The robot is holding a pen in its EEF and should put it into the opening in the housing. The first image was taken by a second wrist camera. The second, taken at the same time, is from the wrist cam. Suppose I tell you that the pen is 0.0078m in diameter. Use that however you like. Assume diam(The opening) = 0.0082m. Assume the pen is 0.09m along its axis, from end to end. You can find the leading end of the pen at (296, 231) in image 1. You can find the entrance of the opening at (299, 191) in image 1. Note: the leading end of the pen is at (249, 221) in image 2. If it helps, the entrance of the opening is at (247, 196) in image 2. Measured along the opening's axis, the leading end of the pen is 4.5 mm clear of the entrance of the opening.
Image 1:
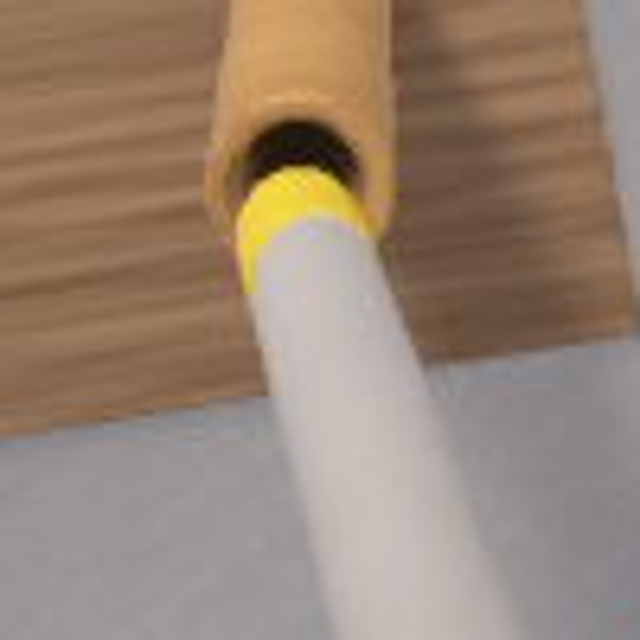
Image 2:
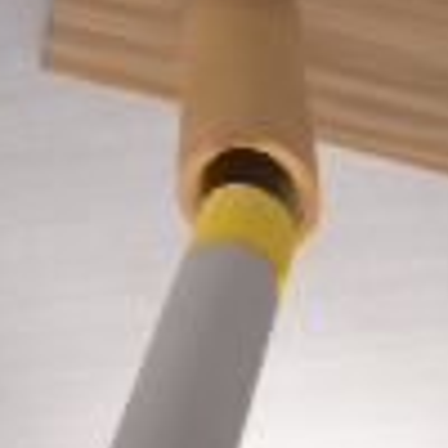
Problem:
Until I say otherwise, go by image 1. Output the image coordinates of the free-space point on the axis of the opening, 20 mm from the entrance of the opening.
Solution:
(287, 369)
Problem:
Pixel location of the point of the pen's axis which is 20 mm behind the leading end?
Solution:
(341, 367)
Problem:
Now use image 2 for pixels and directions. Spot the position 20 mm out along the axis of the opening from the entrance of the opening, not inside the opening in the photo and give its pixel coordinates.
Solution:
(252, 329)
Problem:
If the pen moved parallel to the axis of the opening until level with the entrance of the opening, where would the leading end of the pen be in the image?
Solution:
(248, 195)
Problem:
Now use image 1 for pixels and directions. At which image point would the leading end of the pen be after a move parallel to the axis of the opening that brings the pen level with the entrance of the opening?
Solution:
(299, 194)
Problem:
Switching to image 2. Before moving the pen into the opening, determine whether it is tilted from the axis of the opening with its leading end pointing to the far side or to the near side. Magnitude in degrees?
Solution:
4° to the near side
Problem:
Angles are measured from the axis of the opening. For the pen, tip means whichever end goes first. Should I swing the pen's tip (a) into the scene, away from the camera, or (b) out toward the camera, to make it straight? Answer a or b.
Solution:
a
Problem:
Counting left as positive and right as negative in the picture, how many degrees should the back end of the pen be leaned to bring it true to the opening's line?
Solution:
-11°
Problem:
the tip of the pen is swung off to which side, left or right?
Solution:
right
